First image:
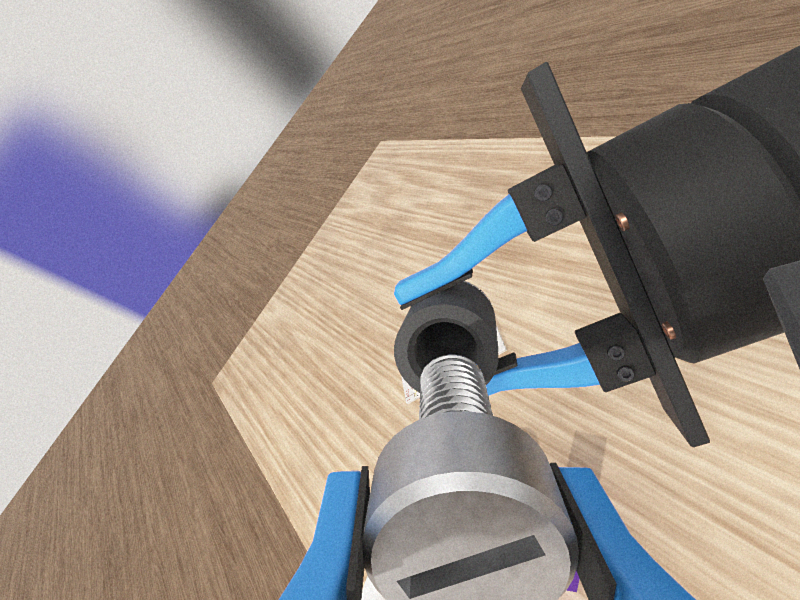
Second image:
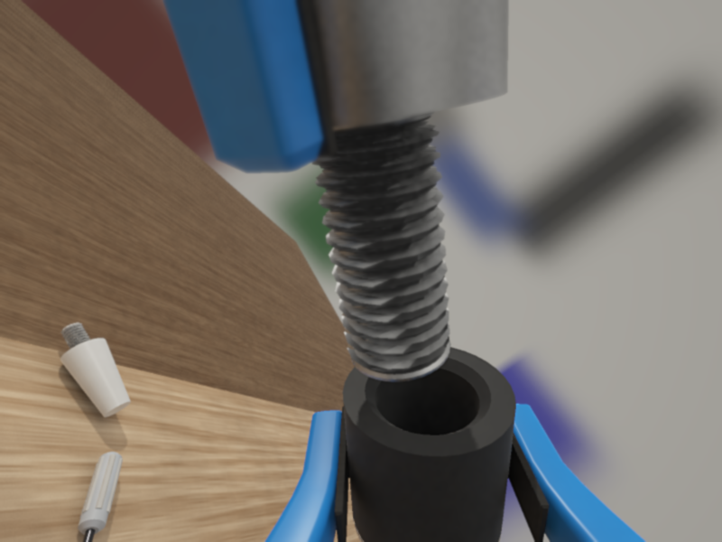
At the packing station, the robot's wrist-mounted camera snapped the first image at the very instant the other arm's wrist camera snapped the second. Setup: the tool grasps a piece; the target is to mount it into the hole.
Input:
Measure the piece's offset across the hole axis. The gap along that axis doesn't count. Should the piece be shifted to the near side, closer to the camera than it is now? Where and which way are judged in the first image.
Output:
Yes
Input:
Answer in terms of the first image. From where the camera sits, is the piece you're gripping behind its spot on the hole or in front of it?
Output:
Behind
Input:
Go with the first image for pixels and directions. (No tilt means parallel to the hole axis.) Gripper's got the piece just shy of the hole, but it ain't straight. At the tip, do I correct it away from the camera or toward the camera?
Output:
Away
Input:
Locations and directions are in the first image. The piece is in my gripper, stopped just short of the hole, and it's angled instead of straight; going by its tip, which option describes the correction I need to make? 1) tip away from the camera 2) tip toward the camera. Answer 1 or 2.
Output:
1
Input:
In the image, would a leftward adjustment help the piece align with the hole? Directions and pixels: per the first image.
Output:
Yes
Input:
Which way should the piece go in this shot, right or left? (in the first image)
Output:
It should go left.
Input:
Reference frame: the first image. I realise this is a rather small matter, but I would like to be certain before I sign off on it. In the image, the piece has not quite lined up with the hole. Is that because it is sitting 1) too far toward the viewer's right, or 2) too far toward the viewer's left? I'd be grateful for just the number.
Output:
1
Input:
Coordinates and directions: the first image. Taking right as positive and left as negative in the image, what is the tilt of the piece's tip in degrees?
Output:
-7°
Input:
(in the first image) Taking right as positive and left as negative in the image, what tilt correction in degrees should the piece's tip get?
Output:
7°
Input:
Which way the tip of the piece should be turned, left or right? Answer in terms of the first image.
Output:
It should be turned to the right.
